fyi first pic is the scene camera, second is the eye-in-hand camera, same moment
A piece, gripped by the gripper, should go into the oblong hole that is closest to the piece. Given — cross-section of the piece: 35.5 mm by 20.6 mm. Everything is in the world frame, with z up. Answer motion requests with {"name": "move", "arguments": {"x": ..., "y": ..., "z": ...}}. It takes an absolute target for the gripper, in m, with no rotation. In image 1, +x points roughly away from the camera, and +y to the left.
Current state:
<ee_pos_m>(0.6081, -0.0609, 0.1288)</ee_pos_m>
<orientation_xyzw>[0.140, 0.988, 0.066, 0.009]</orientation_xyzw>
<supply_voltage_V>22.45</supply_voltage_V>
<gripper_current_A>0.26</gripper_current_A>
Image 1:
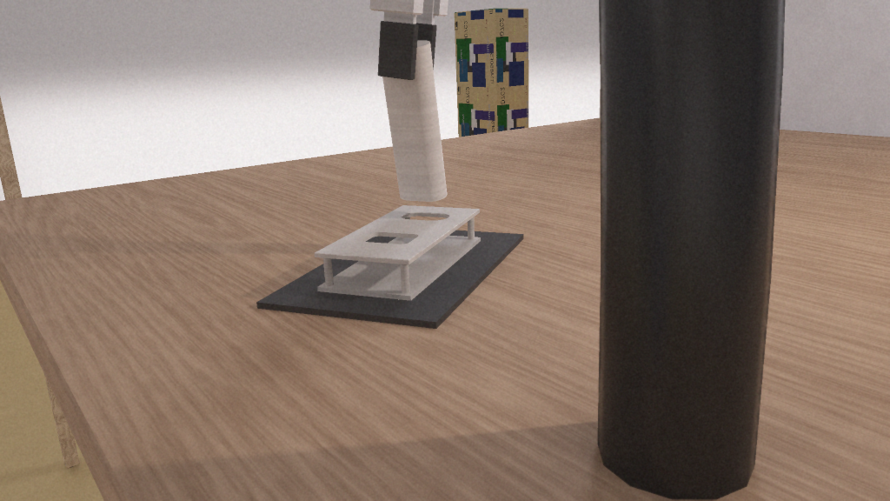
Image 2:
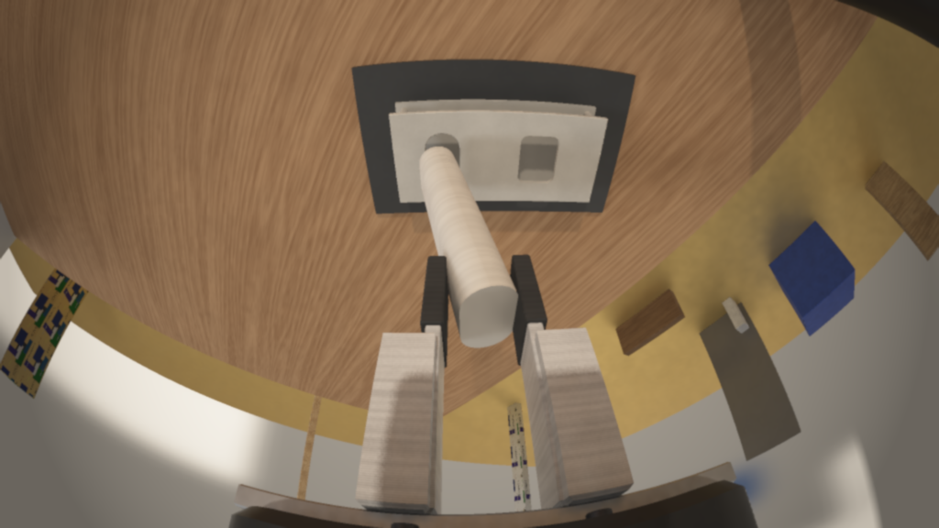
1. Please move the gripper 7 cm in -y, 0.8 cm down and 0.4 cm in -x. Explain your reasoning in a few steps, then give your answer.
Now at (0.6081, -0.0609, 0.1288)
Move by (-0.0040, -0.0700, -0.0080)
x: 0.6081 - 0.0040 = 0.6041
y: -0.0609 - 0.0700 = -0.1309
z: 0.1288 - 0.0080 = 0.1208
So: {"name": "move", "arguments": {"x": 0.6041, "y": -0.1309, "z": 0.1208}}
